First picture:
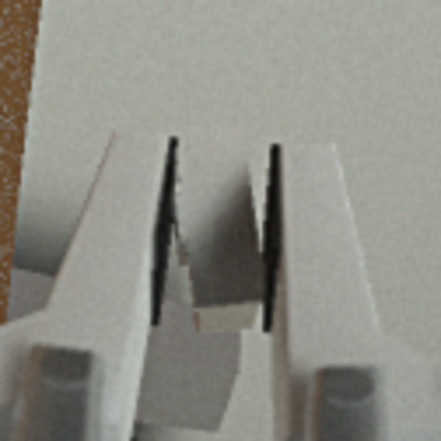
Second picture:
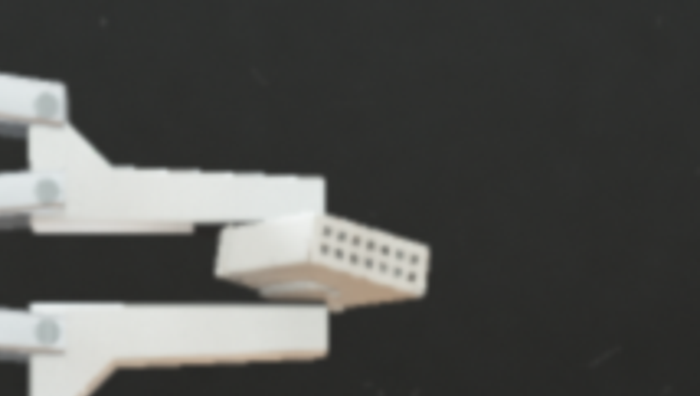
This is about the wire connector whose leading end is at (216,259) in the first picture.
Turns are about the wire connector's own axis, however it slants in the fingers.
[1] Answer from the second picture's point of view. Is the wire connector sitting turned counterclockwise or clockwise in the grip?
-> Clockwise
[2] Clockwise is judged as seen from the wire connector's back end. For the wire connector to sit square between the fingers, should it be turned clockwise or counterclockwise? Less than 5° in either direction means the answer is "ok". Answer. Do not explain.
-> Clockwise
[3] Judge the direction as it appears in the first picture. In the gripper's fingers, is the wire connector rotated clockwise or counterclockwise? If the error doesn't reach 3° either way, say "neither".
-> Counterclockwise
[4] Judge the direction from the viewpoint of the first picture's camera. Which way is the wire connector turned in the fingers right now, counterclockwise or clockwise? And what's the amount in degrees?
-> Counterclockwise, 11°
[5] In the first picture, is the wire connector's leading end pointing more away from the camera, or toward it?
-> Away
